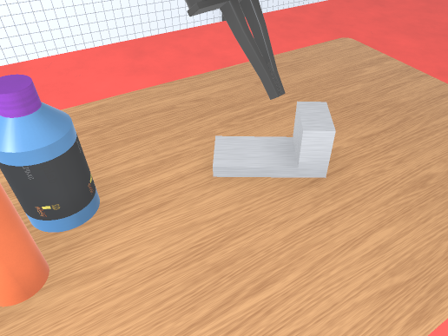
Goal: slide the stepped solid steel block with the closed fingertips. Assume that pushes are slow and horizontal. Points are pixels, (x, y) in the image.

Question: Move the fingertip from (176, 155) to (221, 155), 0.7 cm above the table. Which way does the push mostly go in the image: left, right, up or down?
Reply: right

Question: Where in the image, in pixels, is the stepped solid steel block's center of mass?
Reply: (288, 146)

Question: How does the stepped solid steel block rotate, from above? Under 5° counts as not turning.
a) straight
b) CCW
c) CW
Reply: a
